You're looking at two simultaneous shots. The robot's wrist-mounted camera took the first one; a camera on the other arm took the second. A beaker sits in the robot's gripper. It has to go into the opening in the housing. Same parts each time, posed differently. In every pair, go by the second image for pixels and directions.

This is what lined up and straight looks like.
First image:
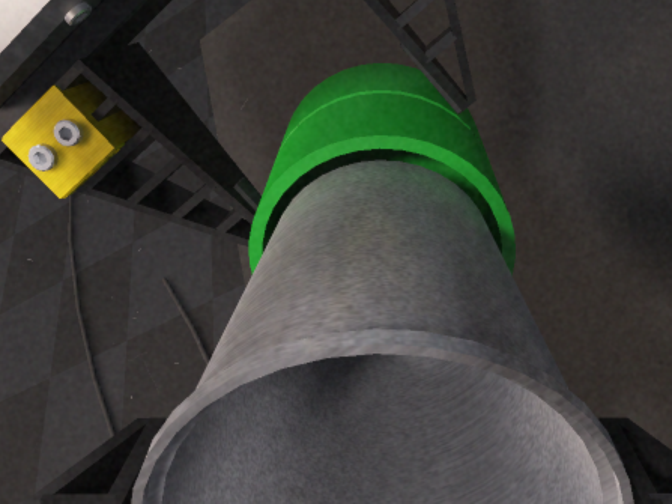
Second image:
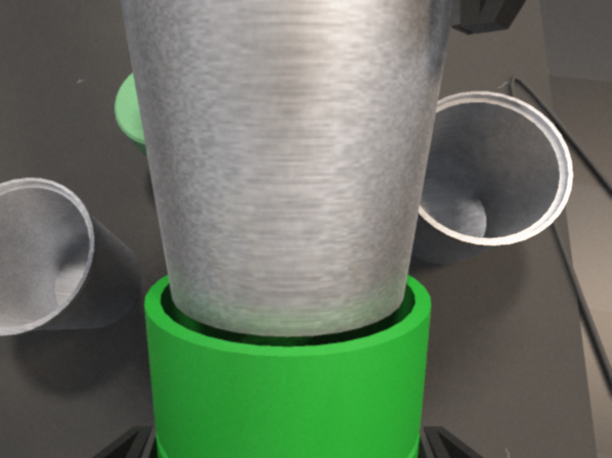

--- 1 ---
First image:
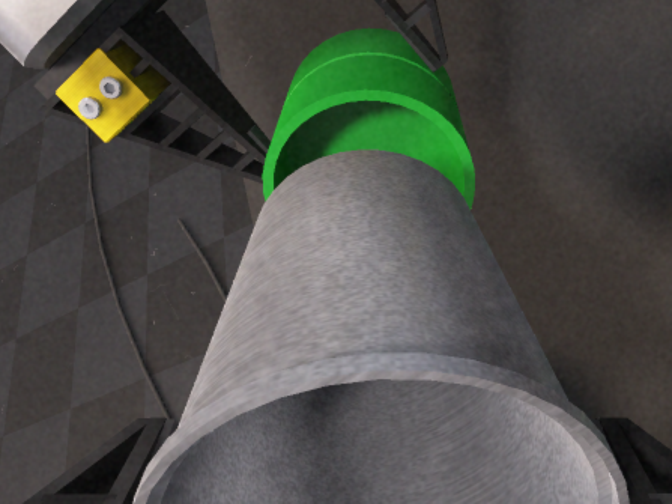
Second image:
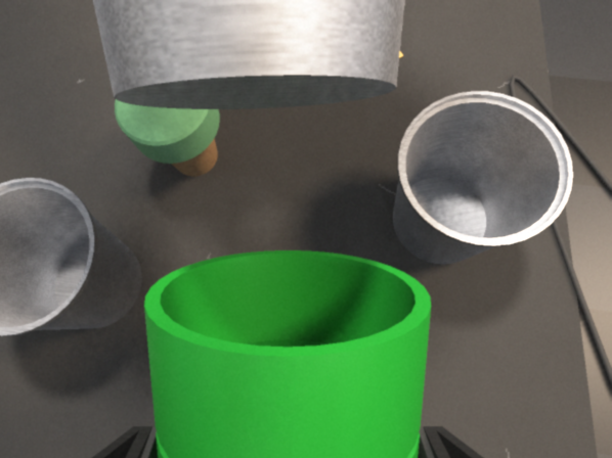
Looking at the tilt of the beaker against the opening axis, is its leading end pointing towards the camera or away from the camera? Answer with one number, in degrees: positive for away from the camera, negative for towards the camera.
-2
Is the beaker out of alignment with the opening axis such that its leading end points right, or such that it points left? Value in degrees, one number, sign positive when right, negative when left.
2
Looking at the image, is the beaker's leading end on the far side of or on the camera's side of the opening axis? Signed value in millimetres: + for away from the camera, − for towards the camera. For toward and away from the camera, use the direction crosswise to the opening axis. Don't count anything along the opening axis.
-4.7
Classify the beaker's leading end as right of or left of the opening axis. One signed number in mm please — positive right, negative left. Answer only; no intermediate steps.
-4.4
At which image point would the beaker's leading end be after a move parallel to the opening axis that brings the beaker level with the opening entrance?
(261, 298)
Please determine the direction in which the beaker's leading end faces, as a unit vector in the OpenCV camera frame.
[0.04, 0.98, 0.22]
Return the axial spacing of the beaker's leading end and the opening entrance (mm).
30.4

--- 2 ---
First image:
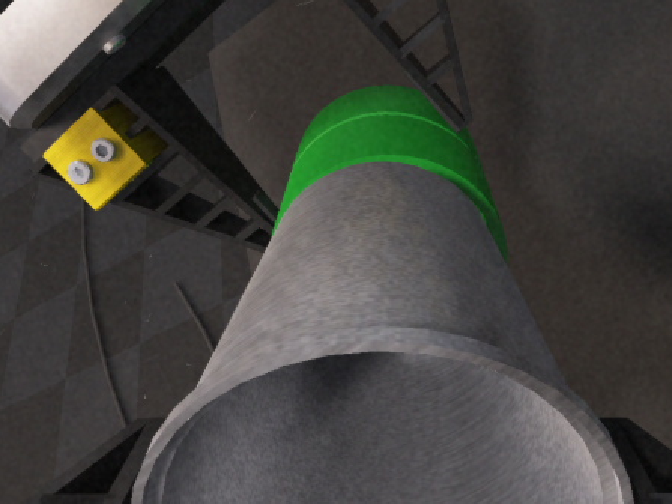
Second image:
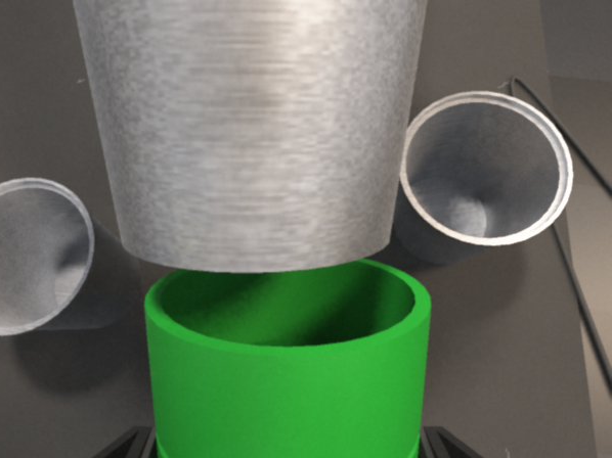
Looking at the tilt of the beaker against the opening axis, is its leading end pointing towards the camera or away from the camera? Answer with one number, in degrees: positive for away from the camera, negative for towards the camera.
0
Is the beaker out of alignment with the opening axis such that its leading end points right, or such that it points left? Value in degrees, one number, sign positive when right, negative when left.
0
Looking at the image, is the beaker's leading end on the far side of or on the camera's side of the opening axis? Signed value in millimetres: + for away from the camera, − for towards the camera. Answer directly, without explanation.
-6.5
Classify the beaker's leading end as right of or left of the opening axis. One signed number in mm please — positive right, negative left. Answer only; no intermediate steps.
-4.5
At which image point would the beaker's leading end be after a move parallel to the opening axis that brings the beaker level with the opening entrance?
(259, 302)
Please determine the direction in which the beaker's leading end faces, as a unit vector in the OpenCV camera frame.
[0.00, 0.97, 0.25]
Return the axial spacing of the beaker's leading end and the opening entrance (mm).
11.3

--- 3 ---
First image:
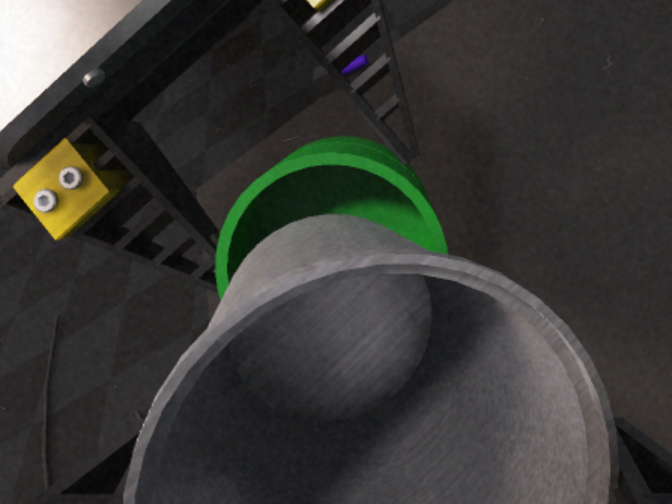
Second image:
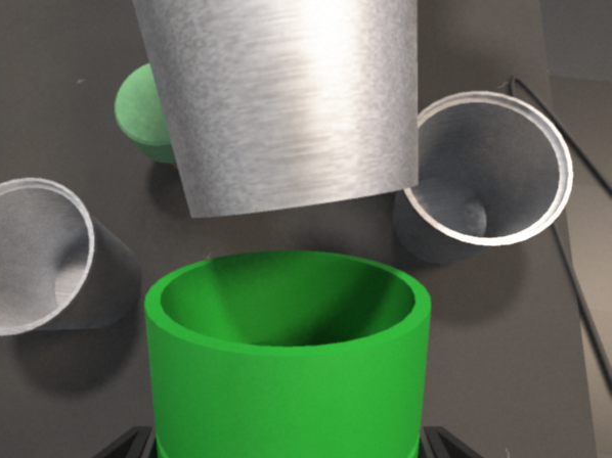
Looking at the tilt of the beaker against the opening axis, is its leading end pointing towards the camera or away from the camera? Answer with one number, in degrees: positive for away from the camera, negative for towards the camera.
-7
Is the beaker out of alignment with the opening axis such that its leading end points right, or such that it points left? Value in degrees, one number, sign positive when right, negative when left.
8
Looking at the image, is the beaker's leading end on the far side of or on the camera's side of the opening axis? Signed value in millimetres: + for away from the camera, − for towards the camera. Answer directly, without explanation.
4.6
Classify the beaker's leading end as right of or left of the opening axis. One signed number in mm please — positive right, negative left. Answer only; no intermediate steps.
2.6
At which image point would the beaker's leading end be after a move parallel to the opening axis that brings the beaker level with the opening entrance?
(302, 278)
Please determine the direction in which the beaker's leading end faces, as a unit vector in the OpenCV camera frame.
[0.14, 0.98, 0.13]
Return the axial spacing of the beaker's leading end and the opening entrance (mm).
14.3

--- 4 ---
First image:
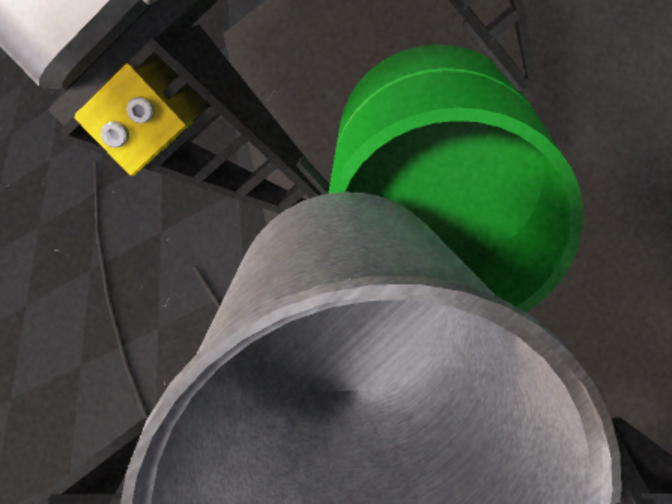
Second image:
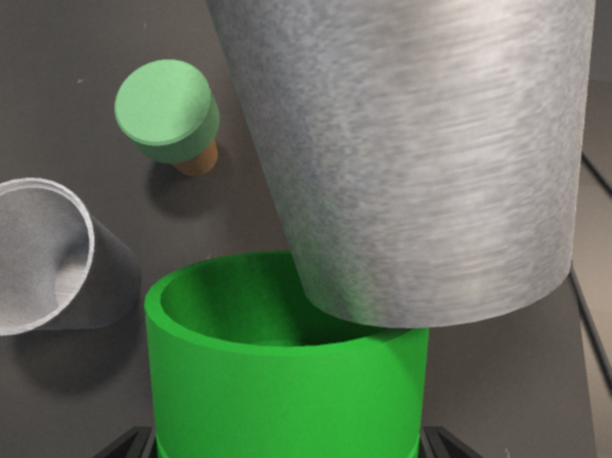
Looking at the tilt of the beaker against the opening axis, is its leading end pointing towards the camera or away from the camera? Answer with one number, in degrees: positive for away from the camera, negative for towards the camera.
5
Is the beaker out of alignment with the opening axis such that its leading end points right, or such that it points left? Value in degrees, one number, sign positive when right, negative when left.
12
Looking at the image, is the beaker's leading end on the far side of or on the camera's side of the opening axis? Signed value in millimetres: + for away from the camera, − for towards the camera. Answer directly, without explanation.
-2.1
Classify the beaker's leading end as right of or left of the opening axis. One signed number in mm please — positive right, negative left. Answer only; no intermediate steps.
21.5
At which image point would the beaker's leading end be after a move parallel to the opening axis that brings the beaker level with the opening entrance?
(420, 299)
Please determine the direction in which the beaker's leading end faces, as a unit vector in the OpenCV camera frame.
[0.22, 0.93, 0.30]
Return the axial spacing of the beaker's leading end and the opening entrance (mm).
6.1
